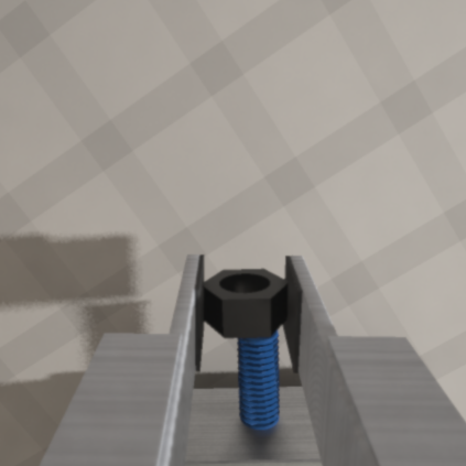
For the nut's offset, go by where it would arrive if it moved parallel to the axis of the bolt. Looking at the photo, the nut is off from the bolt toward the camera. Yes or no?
Yes
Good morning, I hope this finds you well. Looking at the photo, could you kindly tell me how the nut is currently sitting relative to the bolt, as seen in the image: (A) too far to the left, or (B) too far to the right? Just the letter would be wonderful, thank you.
A
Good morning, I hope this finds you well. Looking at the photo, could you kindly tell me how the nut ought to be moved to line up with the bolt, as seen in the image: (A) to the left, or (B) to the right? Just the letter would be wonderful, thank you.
B
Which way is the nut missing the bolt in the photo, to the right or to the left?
It's missing it to the left.
